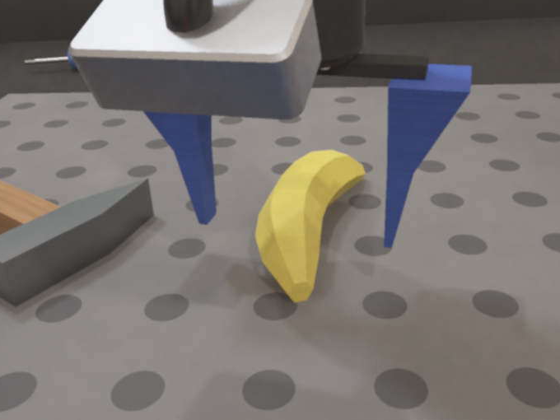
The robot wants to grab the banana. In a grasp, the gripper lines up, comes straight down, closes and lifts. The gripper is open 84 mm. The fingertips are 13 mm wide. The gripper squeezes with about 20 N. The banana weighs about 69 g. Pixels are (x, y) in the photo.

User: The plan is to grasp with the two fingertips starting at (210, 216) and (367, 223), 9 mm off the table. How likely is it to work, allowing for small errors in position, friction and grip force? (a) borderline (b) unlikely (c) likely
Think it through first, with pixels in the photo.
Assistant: Way in: clear.
The fingers overlap it by 20 mm from their tips.
Width at the pads: 34 mm
Once gripped, the pads press on it head-on.
Weight: about 69 g
Center of mass: (305, 203), 15 mm horizontally from the middle of where it's gripped
The pads can hold that.
Answer: c
